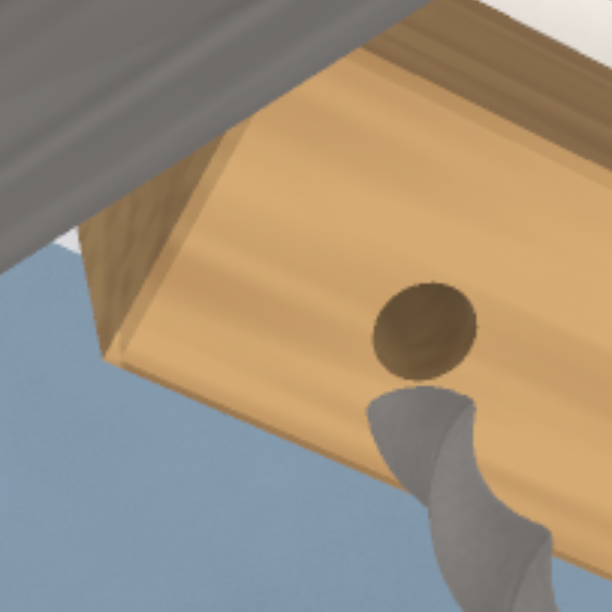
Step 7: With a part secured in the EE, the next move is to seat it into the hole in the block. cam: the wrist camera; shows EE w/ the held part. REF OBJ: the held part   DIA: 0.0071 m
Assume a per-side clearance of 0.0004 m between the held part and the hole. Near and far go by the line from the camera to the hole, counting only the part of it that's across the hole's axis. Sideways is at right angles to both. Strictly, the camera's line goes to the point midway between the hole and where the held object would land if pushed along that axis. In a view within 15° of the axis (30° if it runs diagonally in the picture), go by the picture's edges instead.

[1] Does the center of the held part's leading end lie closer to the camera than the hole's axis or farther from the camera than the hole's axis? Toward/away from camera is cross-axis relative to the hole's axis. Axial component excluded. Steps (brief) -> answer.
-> Leading end at x=416, y=407, hole at x=424, y=332
Gap along the axis ≈ 21.5 mm
Pushed straight in, it lands at x=363, y=276
Its miss has a component of 76.3 px closer to the camera
Scale that way ≈ 12.02 px/mm
Offset = 76.3 / 12.02 = 6.3 mm
So: Closer
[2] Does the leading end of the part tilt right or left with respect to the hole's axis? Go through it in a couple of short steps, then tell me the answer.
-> Leading end at x=416, y=407
20 mm back along its center line: x=496, y=554
If it were straight, that would be at x=474, y=554
The difference has a component of 19.6 px right
At about 16.57 px/mm, that's 19.6 / 16.57 = 1.2 mm
Its tail end leans asin(1.2 / 20) = 3° that way, so its leading end points left
So: Left
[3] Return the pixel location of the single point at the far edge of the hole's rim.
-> x=442, y=375
